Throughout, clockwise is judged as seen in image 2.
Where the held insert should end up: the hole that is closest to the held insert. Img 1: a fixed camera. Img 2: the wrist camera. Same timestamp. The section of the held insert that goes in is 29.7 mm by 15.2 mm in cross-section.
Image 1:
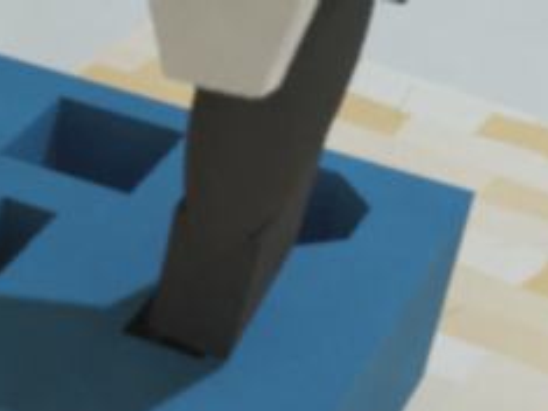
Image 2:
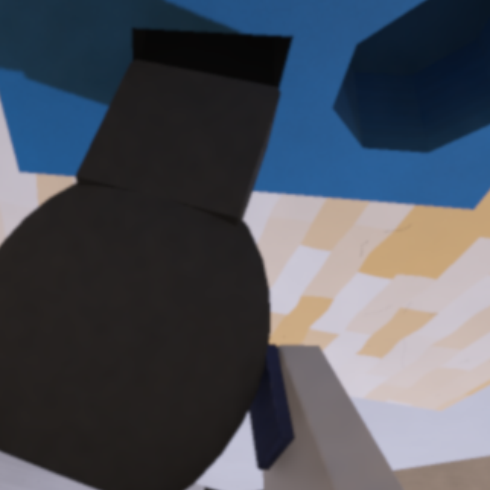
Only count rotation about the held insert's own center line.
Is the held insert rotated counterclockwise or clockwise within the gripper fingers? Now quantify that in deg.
7° counterclockwise
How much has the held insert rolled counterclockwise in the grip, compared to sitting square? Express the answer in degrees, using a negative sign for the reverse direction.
7
